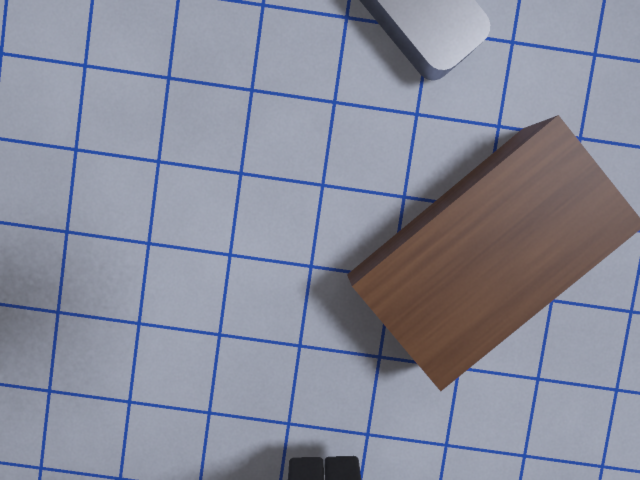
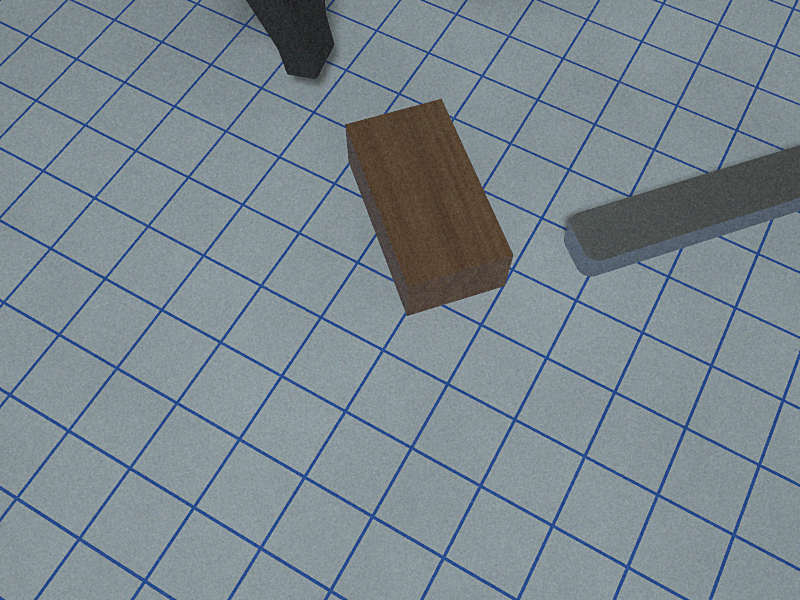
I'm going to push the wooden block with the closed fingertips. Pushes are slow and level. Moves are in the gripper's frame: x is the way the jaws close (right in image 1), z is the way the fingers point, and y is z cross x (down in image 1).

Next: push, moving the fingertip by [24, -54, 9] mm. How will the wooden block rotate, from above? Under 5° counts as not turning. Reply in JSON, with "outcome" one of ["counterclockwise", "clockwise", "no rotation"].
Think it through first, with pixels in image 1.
The push goes from [324, 476] to [417, 258].
In image 1, it goes mostly up.
The center of mass is at [484, 251].
The push's line passes left of the center of mass.
Pushing up, left of the center of mass, turns it clockwise.
Answer: {"outcome": "clockwise"}
